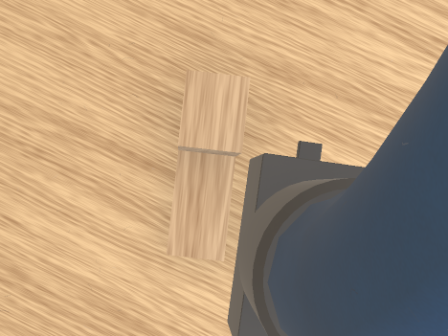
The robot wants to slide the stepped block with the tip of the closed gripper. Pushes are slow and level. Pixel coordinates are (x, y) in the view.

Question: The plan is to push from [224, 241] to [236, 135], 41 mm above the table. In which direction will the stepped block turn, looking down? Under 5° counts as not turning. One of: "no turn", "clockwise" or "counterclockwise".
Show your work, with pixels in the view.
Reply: In the view, it goes mostly up.
The center of mass is at [209, 139].
The push's line passes right of the center of mass.
Pushing up, right of the center of mass, turns it counterclockwise.
Answer: counterclockwise
